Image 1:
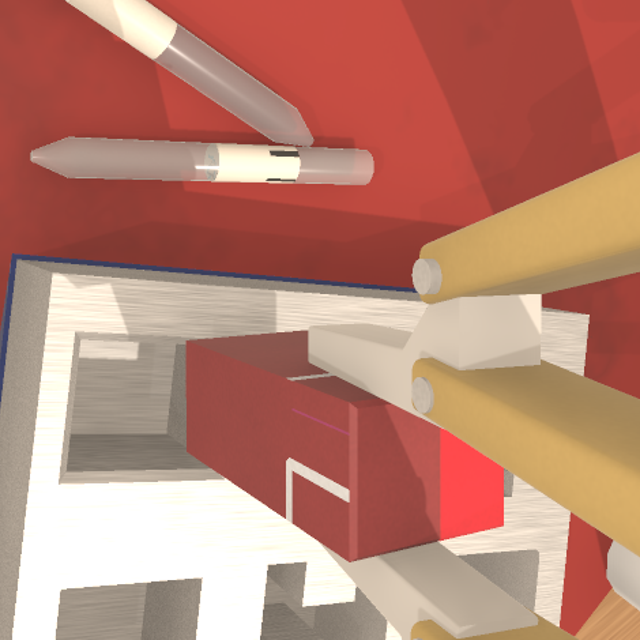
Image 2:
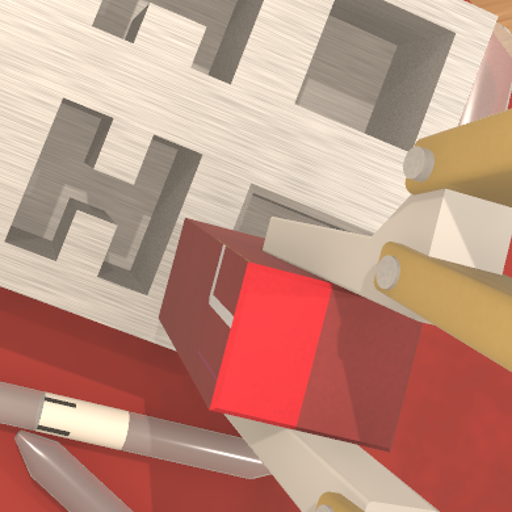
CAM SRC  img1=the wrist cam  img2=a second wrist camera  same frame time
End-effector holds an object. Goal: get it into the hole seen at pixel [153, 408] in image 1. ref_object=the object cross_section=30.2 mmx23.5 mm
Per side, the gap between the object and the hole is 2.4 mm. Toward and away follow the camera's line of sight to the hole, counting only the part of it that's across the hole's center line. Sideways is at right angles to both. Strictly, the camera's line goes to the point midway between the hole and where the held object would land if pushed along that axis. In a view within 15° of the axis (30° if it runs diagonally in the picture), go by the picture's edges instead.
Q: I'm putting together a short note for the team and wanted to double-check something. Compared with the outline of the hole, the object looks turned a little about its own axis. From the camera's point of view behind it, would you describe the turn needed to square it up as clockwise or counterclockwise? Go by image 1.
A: Clockwise

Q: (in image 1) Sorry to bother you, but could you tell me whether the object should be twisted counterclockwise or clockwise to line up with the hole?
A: Clockwise

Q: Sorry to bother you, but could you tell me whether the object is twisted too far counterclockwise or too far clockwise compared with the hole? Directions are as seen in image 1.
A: Counterclockwise

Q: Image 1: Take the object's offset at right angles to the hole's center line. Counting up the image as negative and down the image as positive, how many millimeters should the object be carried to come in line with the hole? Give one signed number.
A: +14.0 mm

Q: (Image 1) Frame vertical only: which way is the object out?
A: Toward the top

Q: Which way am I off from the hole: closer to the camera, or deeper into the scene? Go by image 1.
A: Deeper into the scene.

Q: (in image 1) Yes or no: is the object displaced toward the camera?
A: No

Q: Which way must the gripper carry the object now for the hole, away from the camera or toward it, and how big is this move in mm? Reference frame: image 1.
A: Toward the camera, 13.0 mm.
